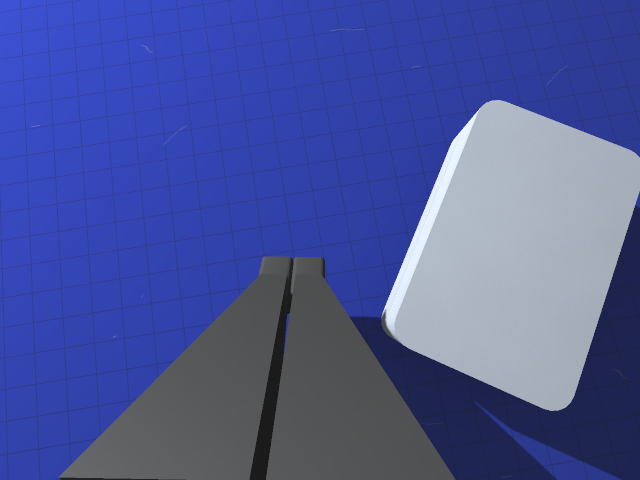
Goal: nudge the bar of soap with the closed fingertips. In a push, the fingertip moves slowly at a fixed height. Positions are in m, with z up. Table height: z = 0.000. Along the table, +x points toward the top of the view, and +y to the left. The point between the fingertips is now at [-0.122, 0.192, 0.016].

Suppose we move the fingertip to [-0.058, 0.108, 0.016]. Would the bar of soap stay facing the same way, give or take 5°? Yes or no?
No

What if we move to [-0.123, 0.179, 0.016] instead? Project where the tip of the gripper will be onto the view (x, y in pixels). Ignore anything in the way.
[331, 271]
